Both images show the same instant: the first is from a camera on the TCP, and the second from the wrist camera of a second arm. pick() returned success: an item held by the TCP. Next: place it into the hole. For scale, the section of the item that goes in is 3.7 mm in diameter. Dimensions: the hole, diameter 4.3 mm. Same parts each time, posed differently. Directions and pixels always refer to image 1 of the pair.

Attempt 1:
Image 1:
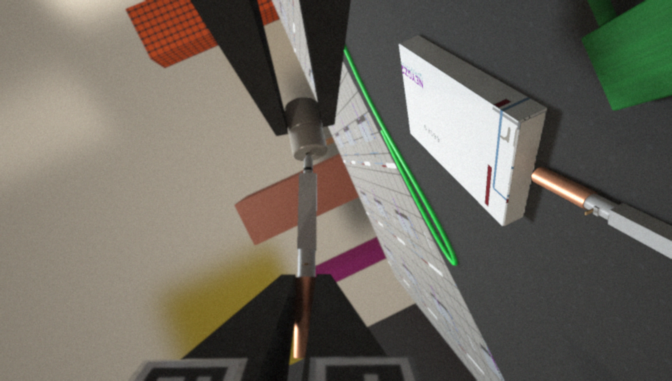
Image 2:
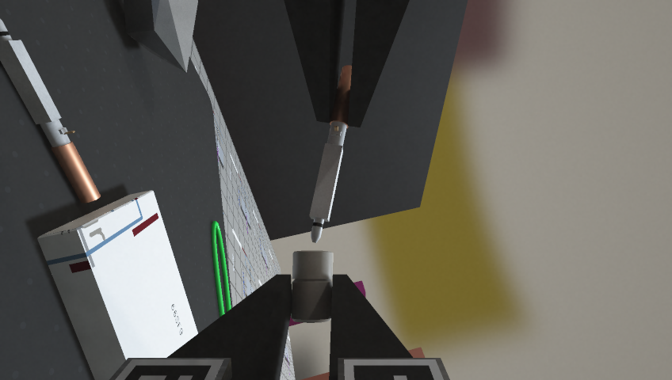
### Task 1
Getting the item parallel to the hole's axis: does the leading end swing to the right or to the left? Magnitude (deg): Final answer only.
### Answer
Left, 11 deg

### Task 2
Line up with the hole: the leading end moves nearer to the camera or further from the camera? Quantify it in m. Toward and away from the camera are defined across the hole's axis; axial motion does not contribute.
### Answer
Further, 0.0053 m

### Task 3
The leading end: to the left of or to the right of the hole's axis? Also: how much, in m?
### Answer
Left, 0.0009 m
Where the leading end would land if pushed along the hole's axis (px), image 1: (307, 148)
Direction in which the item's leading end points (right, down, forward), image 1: [-0.01, -0.95, 0.31]

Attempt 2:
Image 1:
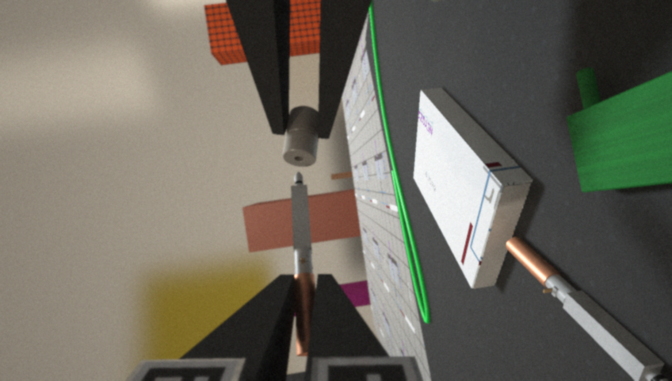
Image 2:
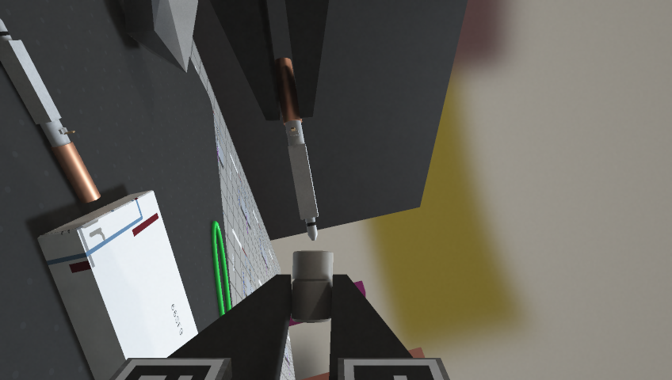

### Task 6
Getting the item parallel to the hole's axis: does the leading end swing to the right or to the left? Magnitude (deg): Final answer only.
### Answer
Right, 9 deg

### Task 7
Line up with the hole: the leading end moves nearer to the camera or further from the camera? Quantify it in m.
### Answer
Nearer, 0.0038 m

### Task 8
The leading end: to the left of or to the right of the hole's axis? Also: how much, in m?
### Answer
Right, 0.0006 m
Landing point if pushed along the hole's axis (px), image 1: (299, 163)
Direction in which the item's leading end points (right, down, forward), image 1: [-0.11, -0.82, 0.56]
